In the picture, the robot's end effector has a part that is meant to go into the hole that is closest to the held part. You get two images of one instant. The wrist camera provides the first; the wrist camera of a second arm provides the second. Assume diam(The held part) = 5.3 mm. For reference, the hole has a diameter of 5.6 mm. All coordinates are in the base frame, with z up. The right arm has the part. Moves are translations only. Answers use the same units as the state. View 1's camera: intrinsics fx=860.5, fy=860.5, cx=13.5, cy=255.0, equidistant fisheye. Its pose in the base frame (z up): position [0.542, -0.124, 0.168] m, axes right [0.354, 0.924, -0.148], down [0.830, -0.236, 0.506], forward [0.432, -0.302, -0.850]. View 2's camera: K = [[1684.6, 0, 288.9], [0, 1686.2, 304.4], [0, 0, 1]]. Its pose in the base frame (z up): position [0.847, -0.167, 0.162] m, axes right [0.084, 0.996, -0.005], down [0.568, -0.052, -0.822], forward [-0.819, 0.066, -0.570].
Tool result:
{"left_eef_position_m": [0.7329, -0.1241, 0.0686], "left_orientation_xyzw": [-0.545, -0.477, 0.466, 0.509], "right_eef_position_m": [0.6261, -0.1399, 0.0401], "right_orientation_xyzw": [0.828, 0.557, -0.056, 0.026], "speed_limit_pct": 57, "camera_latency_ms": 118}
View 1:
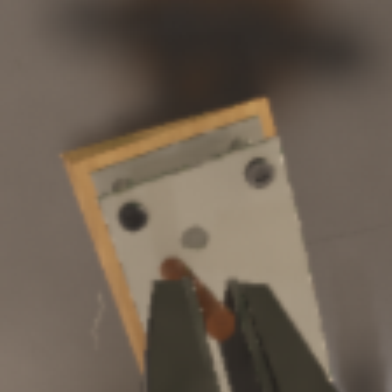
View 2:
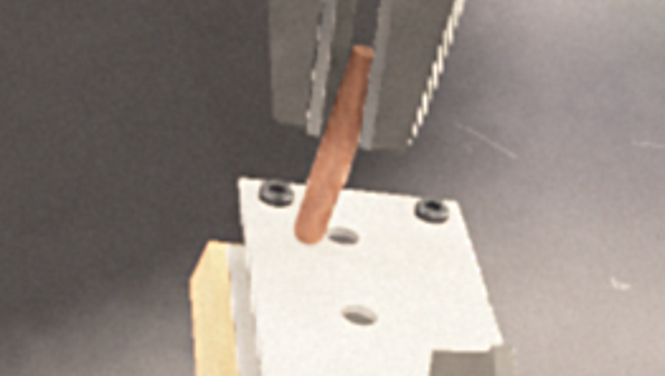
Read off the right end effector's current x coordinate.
0.6261
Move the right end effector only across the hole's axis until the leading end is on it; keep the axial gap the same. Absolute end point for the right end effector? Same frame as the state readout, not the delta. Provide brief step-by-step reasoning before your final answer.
Now at [0.6261, -0.1399, 0.0401]
Move by [-0.0037, 0.0064, -0.0012]
x: 0.6261 - 0.0037 = 0.6224
y: -0.1399 + 0.0064 = -0.1335
z: 0.0401 - 0.0012 = 0.0389
Answer: [0.6224, -0.1335, 0.0389]
